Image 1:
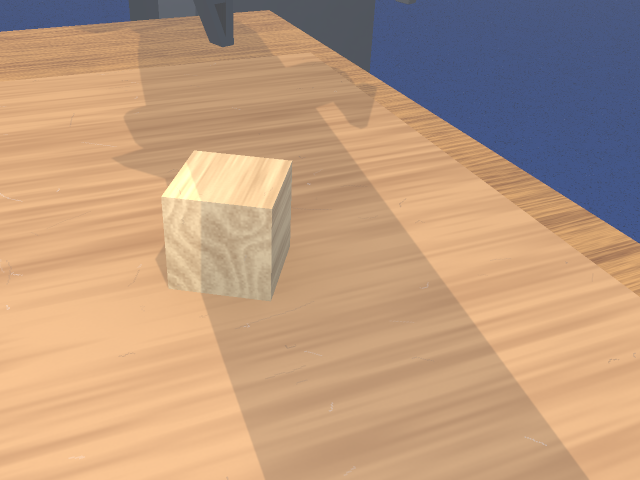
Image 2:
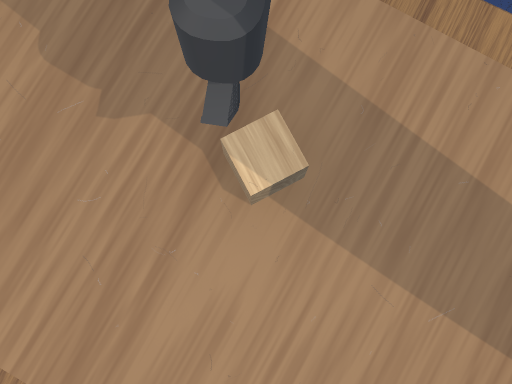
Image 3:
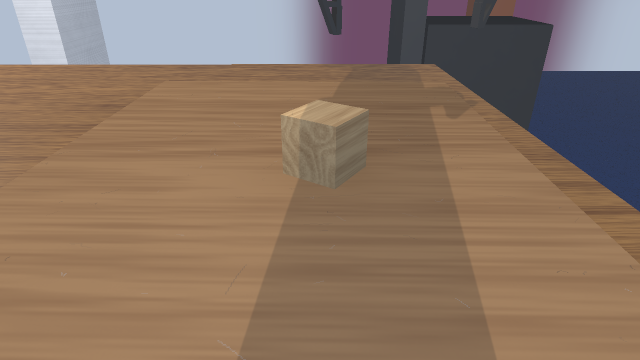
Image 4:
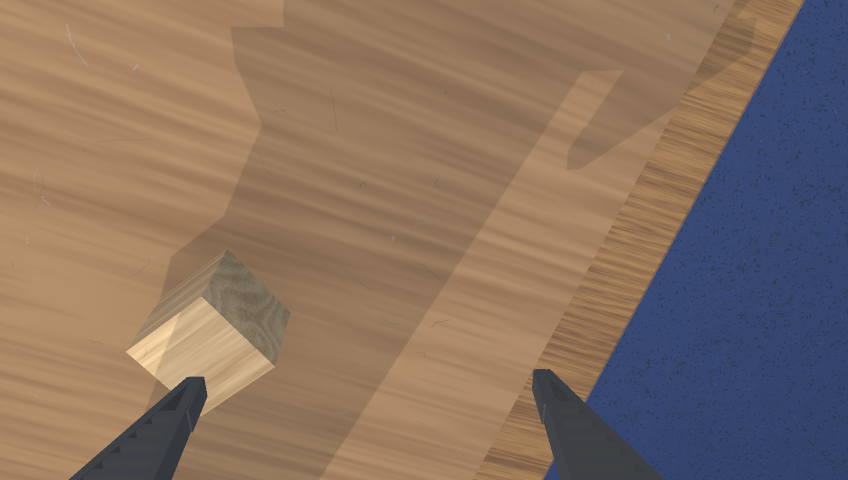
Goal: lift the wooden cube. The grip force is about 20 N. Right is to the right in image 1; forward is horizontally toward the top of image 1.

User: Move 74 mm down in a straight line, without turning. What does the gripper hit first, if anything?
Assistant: The wooden cube
